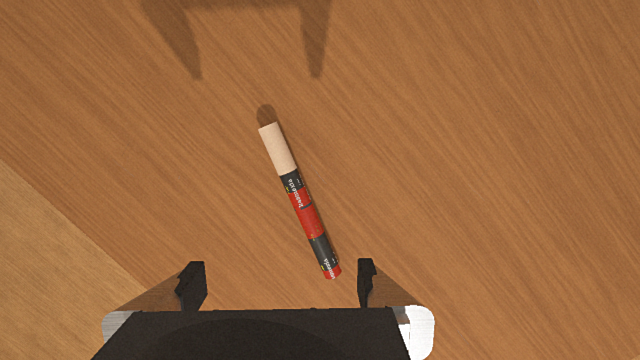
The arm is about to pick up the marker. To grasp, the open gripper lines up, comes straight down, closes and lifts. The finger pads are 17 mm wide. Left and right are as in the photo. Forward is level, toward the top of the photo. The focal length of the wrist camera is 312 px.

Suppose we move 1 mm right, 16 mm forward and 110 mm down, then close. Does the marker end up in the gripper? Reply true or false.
true
